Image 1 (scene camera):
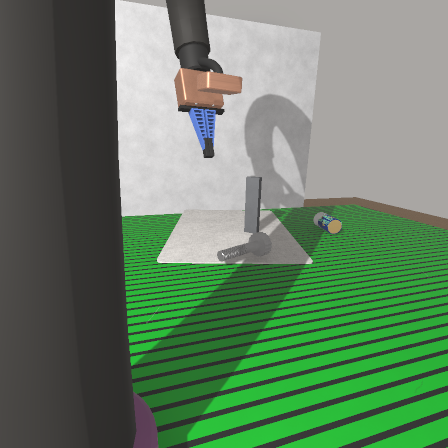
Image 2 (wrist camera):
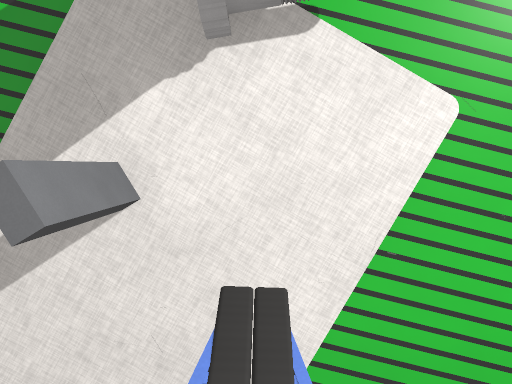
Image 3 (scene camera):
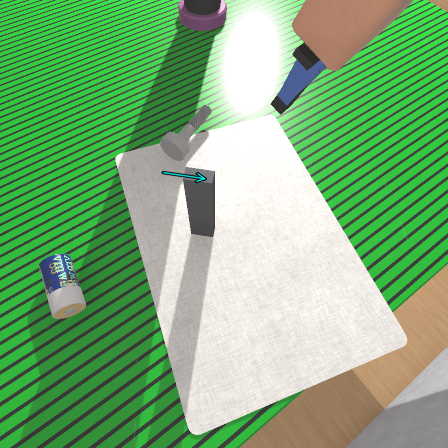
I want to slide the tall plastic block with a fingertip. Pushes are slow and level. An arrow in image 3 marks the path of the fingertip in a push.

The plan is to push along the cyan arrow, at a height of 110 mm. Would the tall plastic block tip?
Yes.
